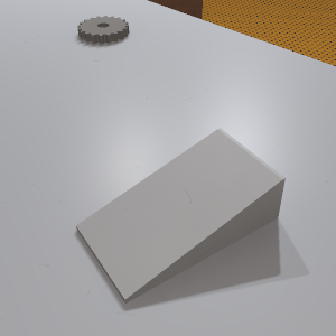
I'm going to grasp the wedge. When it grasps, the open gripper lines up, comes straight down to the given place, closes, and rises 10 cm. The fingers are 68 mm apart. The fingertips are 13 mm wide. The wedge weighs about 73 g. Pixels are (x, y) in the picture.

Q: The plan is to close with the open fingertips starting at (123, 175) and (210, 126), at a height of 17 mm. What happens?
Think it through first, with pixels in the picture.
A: Way in: clear.
Between the pads: nothing. They close 3 mm to the side of it.
Answer: The fingers miss it, and close on air.
